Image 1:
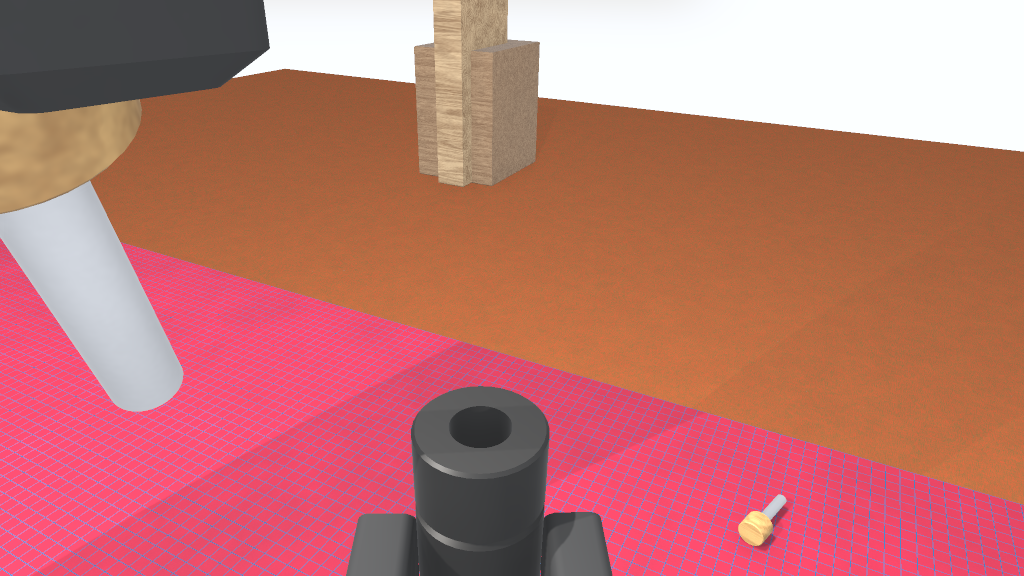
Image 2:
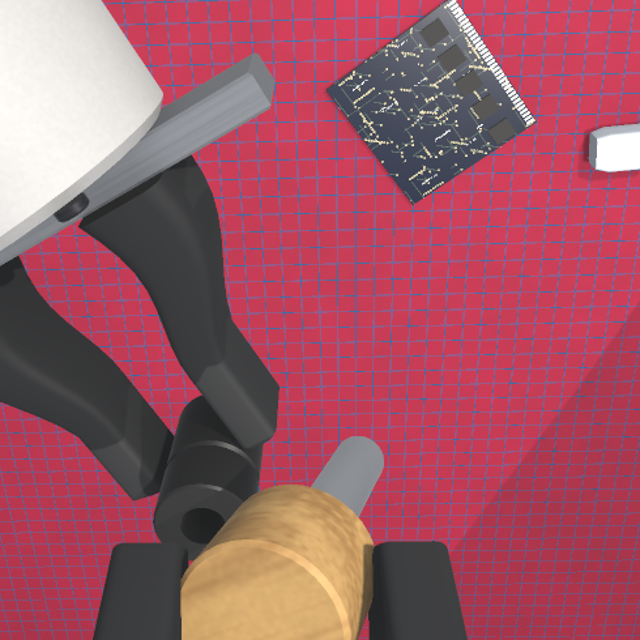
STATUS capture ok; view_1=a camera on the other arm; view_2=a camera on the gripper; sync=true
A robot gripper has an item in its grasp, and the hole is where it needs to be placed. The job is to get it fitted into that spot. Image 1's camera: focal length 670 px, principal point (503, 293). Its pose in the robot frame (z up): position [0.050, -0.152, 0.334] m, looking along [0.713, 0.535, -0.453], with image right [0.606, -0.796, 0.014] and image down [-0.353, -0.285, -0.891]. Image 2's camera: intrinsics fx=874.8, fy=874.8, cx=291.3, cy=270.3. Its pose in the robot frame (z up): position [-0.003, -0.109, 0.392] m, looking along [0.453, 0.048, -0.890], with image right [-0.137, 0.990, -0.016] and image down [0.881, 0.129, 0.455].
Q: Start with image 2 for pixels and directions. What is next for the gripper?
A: Swing the item's rear end 15° to the right and 15° further from the camera, pivoting on its tip. Move the item 22.8 mm to the left and 25.3 mm further from the camera. Then slide it straight in.
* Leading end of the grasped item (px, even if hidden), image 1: (149, 386)
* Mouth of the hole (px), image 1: (480, 426)
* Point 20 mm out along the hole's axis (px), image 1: (481, 278)
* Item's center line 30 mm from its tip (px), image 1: (9, 145)
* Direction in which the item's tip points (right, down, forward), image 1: [-0.10, 0.64, 0.77]
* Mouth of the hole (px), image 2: (203, 526)
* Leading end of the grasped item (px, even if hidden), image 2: (361, 457)
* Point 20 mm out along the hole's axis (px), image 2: (184, 623)
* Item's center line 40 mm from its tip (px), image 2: (275, 602)
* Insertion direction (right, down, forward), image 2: [0.04, -0.43, 0.90]
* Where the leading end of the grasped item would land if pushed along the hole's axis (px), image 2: (358, 409)
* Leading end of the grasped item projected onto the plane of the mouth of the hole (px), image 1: (174, 472)
